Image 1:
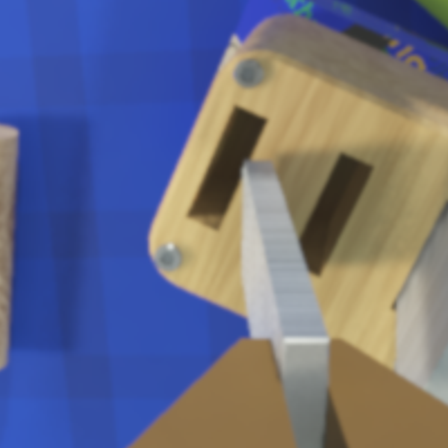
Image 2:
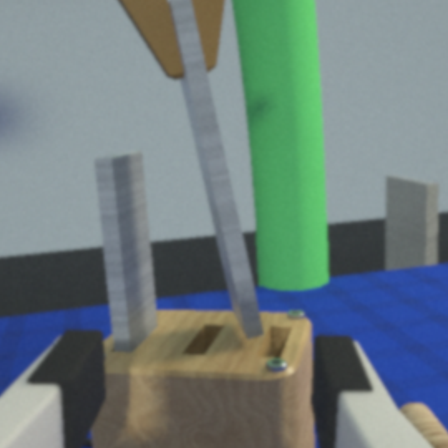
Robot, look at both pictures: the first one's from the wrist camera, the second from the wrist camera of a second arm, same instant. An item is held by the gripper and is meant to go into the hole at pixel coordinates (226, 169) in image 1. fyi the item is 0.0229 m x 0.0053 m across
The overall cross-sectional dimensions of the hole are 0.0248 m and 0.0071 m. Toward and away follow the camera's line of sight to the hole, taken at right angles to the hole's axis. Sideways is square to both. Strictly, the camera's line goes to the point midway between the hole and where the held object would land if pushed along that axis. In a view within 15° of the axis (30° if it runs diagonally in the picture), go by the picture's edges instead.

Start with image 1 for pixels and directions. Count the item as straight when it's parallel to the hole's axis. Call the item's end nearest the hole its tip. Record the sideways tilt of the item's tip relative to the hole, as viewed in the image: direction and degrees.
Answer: Left, 8°

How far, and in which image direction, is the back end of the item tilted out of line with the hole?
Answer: 8° to the right

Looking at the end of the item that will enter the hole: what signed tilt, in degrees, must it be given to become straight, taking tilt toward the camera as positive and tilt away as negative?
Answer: 5°

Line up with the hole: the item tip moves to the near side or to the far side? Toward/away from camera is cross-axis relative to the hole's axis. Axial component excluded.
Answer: near side

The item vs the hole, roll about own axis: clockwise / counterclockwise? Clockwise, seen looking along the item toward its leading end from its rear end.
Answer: counterclockwise

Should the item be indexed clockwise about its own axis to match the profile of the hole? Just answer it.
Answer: yes

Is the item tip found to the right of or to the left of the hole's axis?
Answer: right

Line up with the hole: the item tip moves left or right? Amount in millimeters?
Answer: left, 9.2 mm
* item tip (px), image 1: (256, 217)
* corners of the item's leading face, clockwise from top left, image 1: (243, 159), (271, 159), (268, 274), (241, 274)
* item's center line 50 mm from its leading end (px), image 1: (275, 303)
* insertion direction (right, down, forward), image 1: [0.16, -0.31, 0.94]
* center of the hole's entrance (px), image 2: (275, 341)
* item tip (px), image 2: (248, 324)
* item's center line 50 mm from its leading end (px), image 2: (213, 167)
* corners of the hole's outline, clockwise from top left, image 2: (270, 326), (292, 326), (280, 358), (255, 357)
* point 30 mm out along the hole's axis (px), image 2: (271, 244)
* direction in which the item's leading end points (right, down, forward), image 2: [0.21, 0.94, 0.27]
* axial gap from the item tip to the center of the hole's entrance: 3.2 mm
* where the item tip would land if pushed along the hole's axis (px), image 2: (248, 333)
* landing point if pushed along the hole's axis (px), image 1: (258, 213)
